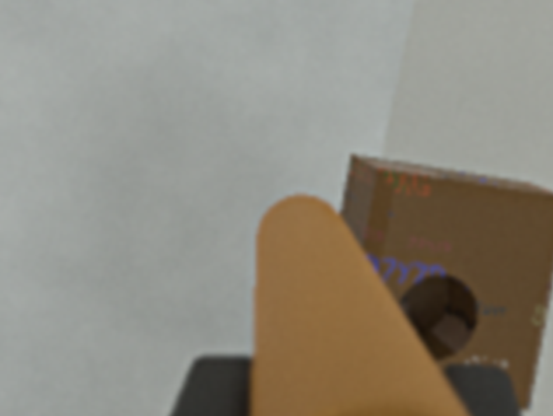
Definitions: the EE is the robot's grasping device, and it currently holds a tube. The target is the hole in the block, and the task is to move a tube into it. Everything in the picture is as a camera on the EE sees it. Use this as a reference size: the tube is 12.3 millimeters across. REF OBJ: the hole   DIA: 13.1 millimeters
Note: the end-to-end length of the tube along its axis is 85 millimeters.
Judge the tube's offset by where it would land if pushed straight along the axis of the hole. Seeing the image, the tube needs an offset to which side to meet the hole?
The right
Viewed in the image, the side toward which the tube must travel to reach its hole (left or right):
Right
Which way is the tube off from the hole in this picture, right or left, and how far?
Left, 22.8 mm
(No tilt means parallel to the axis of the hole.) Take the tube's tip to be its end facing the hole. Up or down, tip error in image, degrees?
Down 5°
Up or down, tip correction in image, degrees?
Up 5°
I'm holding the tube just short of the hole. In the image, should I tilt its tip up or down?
Up
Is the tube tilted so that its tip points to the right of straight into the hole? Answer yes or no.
yes
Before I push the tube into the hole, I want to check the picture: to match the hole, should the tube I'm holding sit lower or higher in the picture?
lower
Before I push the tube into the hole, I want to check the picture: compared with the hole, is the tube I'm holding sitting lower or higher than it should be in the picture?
higher
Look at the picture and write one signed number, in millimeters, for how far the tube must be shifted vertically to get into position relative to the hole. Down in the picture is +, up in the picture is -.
+14.9 mm
